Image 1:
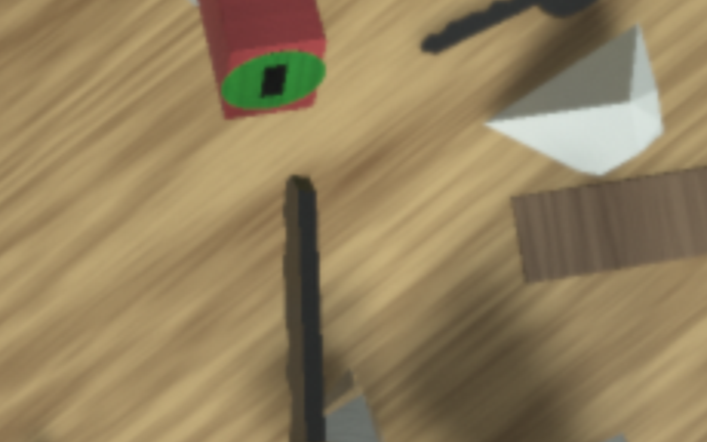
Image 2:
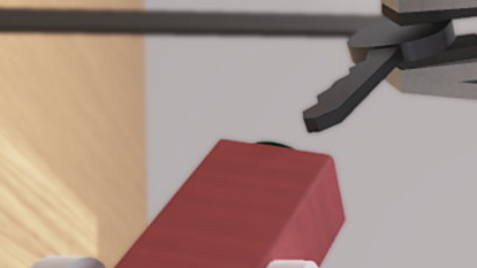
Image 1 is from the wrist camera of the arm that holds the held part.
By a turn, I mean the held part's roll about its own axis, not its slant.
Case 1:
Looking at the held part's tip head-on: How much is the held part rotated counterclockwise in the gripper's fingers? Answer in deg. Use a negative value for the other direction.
13
